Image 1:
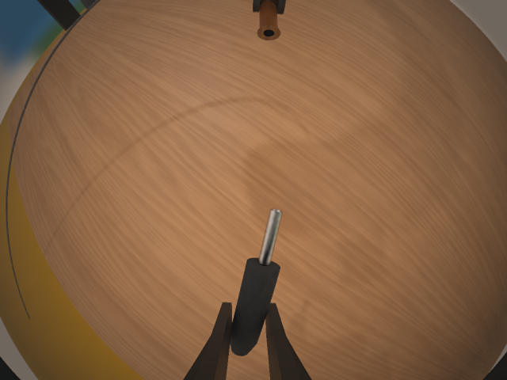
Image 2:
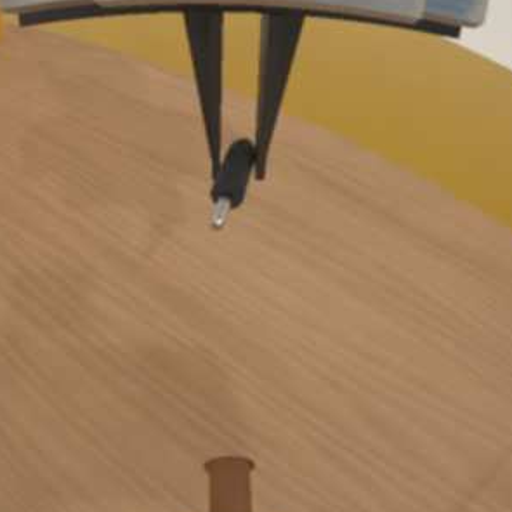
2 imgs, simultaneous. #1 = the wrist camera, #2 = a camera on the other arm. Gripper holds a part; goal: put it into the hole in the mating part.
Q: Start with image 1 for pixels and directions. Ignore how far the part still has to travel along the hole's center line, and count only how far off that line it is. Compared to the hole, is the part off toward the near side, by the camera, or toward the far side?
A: Toward the near side, 3.6 mm.
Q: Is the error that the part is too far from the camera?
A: No
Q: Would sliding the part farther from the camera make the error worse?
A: No
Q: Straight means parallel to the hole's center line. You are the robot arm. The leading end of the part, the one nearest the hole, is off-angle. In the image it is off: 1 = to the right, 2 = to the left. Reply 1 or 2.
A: 1
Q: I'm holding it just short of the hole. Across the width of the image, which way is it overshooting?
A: To the right.
